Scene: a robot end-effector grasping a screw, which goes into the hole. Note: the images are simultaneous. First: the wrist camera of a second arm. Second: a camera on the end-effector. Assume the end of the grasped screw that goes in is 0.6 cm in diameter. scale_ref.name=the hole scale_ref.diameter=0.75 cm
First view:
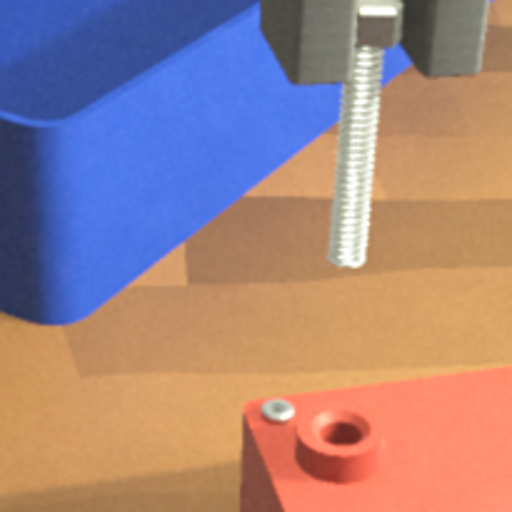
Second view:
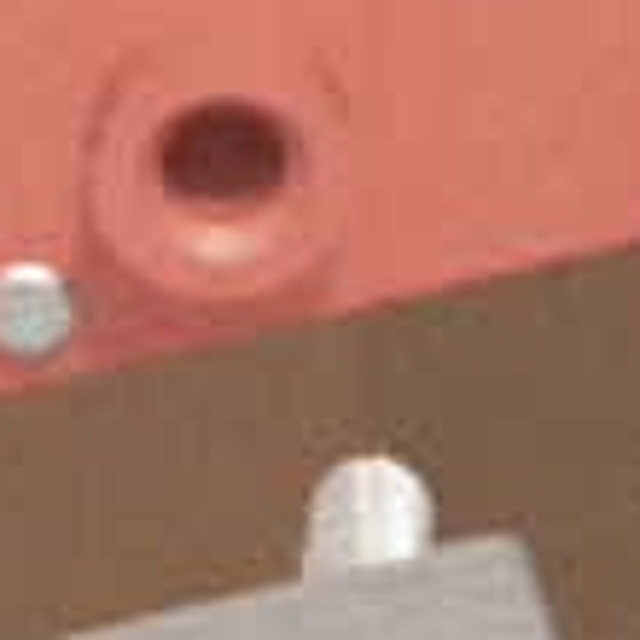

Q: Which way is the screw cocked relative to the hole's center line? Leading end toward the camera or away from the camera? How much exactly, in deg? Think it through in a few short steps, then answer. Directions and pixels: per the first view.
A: If it were straight, the screw would be seen about 59° from end-on
It's seen about 66° from end-on
Its back end leans 66 - 59 = 7° away from the camera, so its leading end points toward the camera
So: Toward, 7°
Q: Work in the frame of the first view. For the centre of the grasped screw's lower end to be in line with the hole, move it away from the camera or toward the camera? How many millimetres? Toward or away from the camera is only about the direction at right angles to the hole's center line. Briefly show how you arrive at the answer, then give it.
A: The first view: leading end at [345, 260], hole at [341, 427]
The second view: leading end at [371, 509], hole at [224, 178]
Let g be the gap along the axis, d the offset away from the first view's camera, and s the offset to the right in the first view
s ≈ -1.3 mm
In the first view it looks 26.3 mm out along the axis: 0.8 g + 0.61 d = 26.3
In the second view it looks 5.0 mm across the axis (right is positive): -0.98 d + 0.22 s = 5.0
Solving: g = 37.0 mm, d = -5.4 mm
So: Away, 5.4 mm
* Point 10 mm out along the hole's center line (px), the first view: [344, 381]
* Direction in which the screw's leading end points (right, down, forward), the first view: [-0.11, 0.90, 0.43]
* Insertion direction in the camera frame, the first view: [-0.10, 0.83, 0.54]
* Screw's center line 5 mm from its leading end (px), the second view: [367, 556]
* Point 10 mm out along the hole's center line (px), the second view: [234, 250]
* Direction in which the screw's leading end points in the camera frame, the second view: [0.15, -0.44, 0.88]
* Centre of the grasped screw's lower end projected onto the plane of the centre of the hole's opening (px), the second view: [314, 205]
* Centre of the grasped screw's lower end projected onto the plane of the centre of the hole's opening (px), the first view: [332, 446]
